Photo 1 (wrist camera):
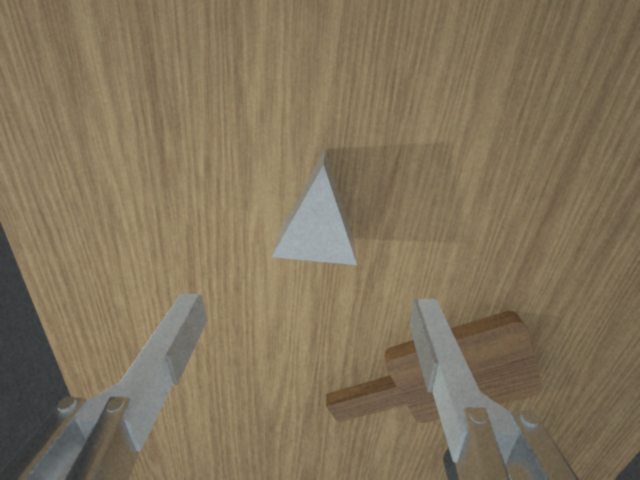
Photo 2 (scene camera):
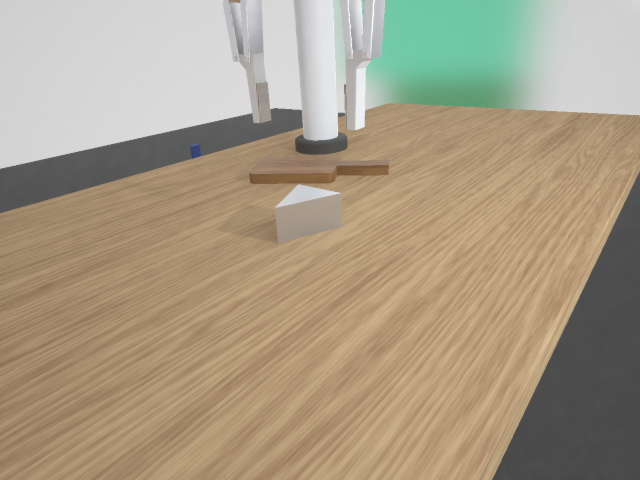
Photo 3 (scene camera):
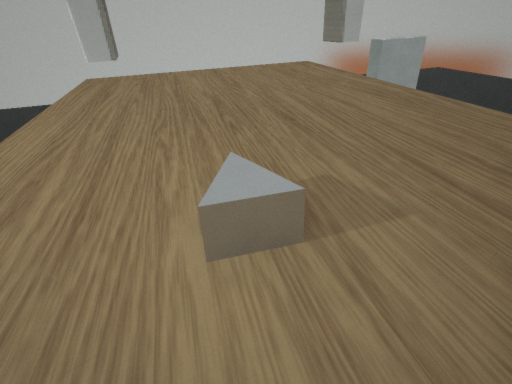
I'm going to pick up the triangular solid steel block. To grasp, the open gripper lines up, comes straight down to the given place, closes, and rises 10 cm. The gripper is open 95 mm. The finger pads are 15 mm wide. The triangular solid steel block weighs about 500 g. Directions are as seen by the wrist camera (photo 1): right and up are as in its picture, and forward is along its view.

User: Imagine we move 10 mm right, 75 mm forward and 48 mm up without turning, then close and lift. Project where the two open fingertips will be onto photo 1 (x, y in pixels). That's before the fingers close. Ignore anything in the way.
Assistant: (256, 215) and (396, 217)

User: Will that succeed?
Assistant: Yes

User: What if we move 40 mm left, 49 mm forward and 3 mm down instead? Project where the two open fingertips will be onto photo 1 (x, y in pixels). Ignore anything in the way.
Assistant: (165, 297) and (323, 301)

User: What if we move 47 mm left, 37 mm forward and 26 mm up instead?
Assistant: (143, 250) and (309, 253)

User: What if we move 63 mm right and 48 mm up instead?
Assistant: (341, 204) and (550, 207)

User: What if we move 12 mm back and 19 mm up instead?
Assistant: (195, 269) and (418, 273)
